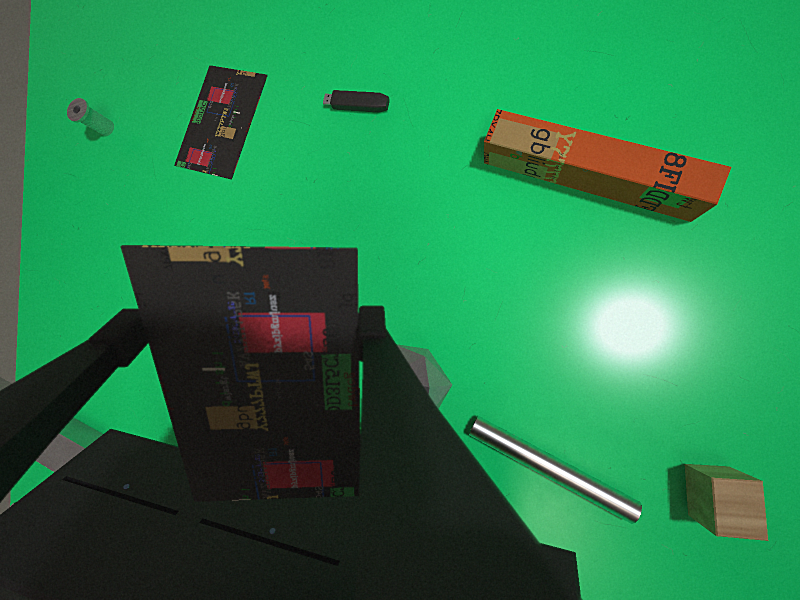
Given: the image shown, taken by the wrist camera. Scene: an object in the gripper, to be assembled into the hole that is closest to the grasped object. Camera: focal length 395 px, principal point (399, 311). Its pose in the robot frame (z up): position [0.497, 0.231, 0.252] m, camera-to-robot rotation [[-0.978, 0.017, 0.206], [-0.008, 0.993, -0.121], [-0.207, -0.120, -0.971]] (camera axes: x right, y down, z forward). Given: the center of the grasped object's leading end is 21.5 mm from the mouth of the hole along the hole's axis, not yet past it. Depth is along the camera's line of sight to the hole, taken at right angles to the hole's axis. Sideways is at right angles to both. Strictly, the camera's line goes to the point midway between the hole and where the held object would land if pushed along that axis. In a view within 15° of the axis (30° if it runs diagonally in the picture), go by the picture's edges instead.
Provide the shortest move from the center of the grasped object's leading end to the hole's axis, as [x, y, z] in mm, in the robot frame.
[6.2, 0.6, 2.4]
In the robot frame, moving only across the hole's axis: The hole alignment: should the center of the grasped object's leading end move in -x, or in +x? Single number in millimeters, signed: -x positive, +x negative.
-6.2
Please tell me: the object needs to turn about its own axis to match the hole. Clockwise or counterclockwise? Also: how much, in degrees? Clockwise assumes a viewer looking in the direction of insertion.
19° clockwise
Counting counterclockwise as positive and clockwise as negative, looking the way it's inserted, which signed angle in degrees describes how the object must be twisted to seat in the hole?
-19°
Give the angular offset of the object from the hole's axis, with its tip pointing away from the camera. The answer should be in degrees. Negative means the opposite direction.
-1
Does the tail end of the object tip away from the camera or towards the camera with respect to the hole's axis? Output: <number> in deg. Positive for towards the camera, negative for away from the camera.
-1
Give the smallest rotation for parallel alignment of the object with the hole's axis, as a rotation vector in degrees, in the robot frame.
[-1, 0, 0]
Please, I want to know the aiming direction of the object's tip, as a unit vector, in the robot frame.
[0.14, 0.84, -0.53]
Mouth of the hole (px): (266, 541)
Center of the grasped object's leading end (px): (279, 498)
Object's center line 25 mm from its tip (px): (270, 441)
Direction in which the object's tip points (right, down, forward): [-0.03, 0.90, 0.44]
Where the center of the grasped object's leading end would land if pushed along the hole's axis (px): (286, 538)
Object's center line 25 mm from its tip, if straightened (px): (269, 443)
